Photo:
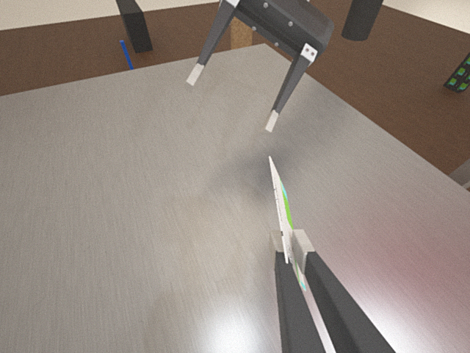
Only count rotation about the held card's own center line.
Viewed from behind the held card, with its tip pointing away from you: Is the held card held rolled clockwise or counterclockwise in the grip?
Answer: Counterclockwise

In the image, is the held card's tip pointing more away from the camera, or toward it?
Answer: Away
